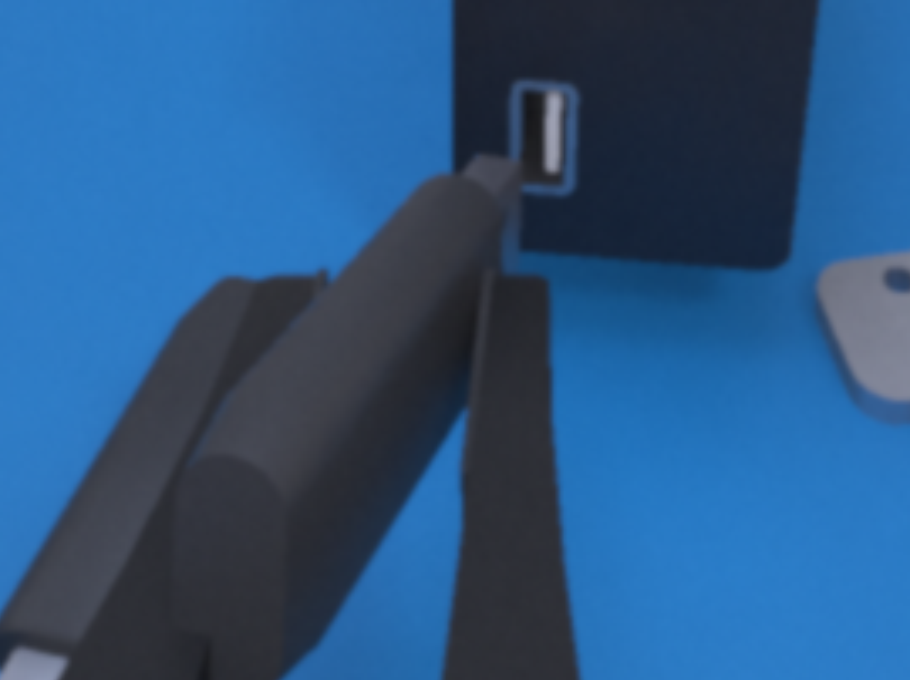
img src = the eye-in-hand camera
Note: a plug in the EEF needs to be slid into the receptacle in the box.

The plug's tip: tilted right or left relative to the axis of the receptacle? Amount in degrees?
Right, 13°
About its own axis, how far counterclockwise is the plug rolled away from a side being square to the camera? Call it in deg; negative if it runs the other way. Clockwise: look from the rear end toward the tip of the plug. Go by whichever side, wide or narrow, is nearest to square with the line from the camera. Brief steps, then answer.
Across its tip, its midline runs from [474, 214] to [520, 221]
Square to the camera, that would run from [479, 203] to [516, 233]
So it's rolled about 32° counterclockwise
Final answer: 32
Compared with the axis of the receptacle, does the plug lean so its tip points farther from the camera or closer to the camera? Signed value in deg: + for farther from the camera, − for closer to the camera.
17
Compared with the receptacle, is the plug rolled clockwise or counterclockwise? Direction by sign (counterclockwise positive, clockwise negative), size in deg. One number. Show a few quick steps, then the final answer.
Across its tip, its midline runs from [474, 214] to [520, 221]
Matched to the receptacle, that would run from [475, 213] to [520, 222]
So it's rolled about 2° counterclockwise
Final answer: 2
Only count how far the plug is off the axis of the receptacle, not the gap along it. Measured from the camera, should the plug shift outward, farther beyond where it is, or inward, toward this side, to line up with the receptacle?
Outward
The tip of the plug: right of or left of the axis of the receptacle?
Left
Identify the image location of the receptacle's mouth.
[543, 138]
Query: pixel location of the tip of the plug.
[497, 218]
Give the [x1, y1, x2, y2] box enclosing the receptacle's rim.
[519, 88, 568, 187]
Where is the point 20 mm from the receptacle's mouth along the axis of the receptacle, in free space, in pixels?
[517, 286]
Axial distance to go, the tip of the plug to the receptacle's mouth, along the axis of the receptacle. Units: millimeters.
13.8 mm
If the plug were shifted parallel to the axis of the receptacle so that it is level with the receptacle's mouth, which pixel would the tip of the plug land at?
[516, 121]
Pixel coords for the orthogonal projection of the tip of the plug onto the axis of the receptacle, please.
[526, 236]
